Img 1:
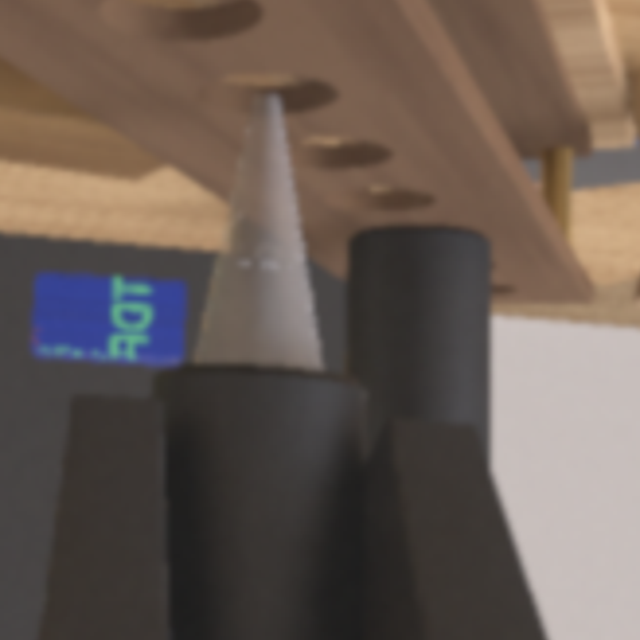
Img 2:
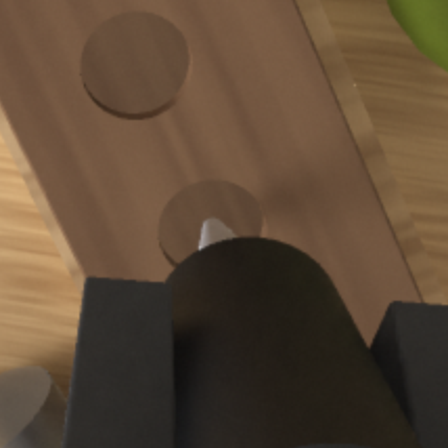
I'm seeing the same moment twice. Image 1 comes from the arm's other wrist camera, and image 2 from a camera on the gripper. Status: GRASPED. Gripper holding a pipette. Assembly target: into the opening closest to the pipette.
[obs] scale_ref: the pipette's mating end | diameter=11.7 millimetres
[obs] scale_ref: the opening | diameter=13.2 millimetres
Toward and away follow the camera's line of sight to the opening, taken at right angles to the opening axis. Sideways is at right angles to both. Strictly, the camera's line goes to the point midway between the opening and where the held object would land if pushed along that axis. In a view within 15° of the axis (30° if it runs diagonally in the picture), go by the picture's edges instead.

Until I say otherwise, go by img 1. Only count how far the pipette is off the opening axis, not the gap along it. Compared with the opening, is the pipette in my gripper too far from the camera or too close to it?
It's too far from the camera.
